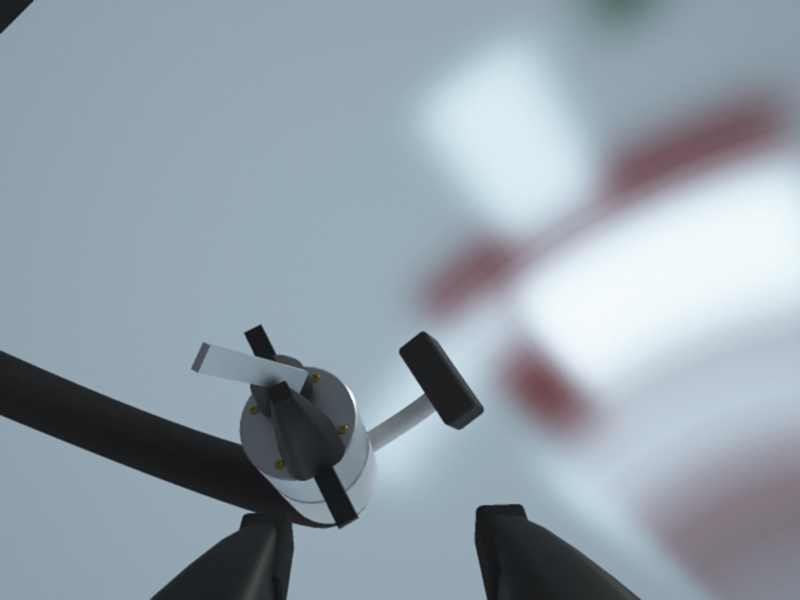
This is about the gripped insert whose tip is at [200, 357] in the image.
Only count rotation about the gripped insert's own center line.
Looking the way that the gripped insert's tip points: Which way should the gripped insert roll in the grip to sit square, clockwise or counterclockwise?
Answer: Counterclockwise
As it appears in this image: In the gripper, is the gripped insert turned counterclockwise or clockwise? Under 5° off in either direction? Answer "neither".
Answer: Counterclockwise
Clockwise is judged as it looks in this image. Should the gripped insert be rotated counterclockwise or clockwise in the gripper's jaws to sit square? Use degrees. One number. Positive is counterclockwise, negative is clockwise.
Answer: -31.5
